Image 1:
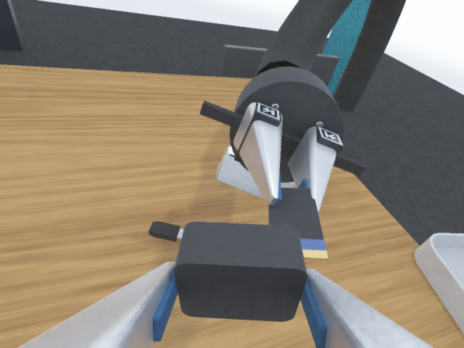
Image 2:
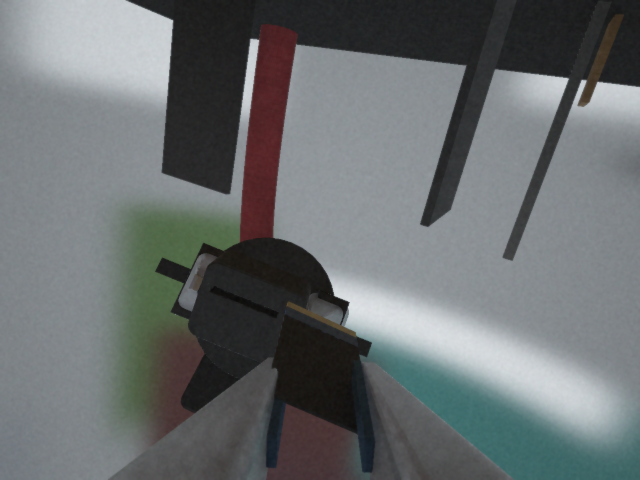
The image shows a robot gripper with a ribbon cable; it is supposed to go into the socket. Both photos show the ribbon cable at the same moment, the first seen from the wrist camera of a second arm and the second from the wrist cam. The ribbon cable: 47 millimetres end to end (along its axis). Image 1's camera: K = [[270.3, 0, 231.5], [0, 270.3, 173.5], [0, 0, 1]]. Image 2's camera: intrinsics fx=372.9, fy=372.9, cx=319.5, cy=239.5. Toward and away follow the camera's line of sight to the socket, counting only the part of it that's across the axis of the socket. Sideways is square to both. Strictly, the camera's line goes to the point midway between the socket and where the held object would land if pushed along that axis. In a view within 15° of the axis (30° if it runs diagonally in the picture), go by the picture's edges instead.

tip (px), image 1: (297, 257)
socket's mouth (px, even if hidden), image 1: (233, 260)
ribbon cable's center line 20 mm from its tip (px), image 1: (294, 223)
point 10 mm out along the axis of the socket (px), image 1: (234, 238)
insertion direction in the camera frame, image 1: [-0.04, 0.61, -0.79]
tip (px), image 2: (321, 318)
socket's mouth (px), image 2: (243, 301)
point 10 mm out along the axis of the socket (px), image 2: (235, 313)
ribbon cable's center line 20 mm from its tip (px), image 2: (321, 349)
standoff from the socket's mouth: 0.0097 m
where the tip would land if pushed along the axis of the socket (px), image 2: (323, 306)
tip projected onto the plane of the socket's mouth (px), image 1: (301, 279)

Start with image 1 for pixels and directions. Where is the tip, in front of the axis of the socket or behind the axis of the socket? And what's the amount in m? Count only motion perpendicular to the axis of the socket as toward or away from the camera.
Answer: behind, 0.0135 m

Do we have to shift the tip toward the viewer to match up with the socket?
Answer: yes

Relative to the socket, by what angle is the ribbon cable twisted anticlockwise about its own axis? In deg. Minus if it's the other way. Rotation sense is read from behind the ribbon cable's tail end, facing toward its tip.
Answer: -4

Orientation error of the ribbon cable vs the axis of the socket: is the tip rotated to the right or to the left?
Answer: left

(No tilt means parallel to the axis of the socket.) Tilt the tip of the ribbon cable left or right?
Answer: Right

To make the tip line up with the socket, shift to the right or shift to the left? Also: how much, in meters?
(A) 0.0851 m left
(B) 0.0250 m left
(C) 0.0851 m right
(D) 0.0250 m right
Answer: B

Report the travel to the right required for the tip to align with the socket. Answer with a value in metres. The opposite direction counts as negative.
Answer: -0.0250

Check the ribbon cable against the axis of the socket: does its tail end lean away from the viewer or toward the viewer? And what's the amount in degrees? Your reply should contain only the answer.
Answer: away, 3°

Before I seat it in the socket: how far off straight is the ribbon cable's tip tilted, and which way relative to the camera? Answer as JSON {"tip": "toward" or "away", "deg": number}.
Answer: {"tip": "toward", "deg": 3}

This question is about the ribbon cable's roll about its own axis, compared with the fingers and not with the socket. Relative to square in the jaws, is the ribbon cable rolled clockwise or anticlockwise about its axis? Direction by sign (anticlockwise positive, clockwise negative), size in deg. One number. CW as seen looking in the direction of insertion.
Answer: -23
